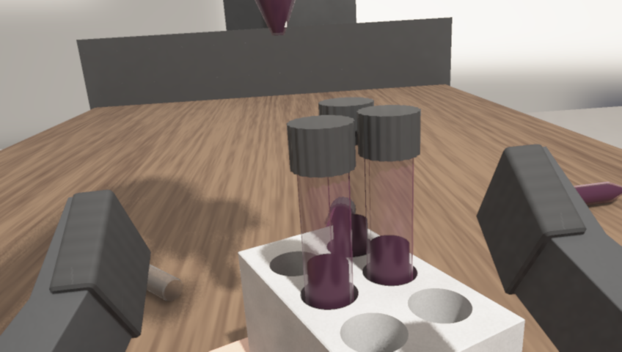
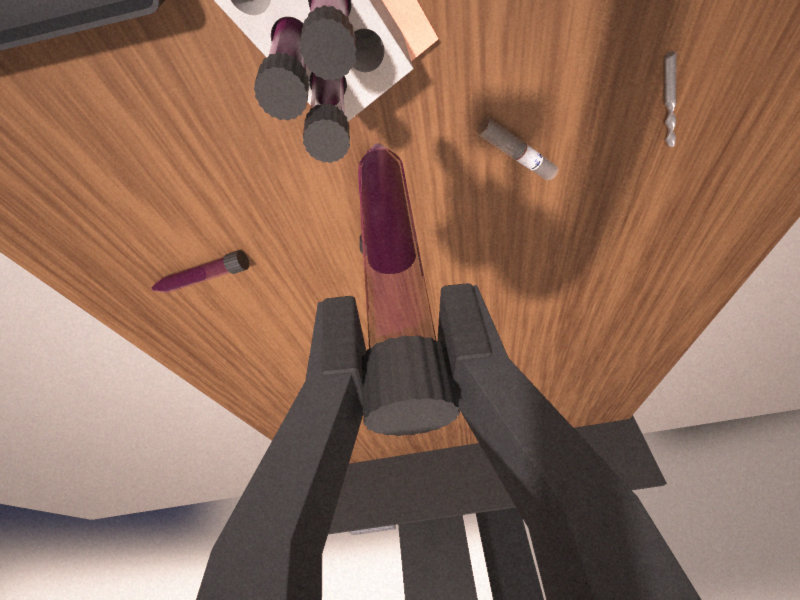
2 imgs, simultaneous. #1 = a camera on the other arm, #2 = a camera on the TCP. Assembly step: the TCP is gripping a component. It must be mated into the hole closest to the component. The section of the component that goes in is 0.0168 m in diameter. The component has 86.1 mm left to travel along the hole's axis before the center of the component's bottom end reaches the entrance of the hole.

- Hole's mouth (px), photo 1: (295, 263)
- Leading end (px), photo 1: (278, 35)
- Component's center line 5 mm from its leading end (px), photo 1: (277, 20)
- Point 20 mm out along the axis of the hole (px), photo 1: (291, 216)
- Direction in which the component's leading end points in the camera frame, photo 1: [0.06, 0.95, 0.31]
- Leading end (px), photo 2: (378, 148)
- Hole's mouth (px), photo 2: (365, 51)
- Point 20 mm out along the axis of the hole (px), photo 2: (366, 66)
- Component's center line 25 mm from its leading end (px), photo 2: (382, 186)
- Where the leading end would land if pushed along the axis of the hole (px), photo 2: (367, 60)
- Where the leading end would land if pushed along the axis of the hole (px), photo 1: (295, 257)

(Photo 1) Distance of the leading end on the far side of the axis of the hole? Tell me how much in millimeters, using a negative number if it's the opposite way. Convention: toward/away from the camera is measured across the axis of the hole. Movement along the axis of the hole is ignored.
4.5

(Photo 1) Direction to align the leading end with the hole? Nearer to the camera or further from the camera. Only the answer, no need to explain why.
Nearer
